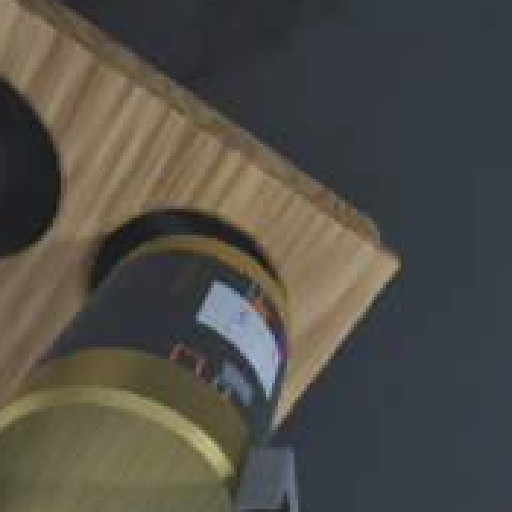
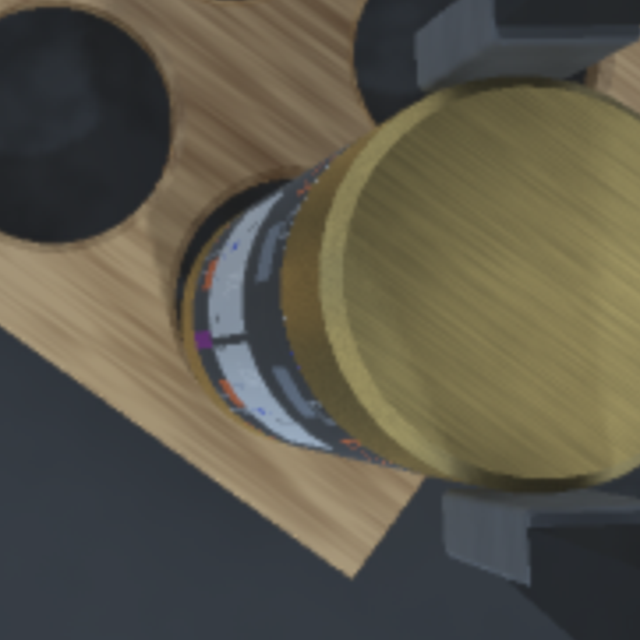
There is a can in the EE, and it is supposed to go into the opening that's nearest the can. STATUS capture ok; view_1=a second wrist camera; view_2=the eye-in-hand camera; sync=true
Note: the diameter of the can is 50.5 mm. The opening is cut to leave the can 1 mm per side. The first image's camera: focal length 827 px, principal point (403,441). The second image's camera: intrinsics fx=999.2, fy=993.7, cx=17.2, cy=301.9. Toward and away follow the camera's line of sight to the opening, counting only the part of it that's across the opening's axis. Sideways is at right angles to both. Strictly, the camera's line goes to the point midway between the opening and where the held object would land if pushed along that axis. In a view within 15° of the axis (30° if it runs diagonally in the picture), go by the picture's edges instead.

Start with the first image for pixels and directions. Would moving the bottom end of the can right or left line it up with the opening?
Left
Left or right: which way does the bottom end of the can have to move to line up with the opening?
Left
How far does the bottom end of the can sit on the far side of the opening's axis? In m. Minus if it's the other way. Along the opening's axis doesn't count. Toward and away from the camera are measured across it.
0.000
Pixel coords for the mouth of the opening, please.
(184,306)
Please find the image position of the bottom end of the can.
(198,325)
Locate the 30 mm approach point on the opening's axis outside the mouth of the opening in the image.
(167,357)
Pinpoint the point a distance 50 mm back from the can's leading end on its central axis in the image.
(153,418)
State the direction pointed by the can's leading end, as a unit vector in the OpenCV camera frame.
[-0.02, -0.52, 0.85]
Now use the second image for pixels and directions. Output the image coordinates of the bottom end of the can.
(303,320)
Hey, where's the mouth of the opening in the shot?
(301,299)
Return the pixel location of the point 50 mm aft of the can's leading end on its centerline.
(408,302)
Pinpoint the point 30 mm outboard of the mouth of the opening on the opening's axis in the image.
(348,297)
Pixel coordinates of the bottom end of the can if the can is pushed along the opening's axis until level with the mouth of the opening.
(292,320)
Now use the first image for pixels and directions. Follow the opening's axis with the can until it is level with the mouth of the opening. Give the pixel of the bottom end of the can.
(202,312)
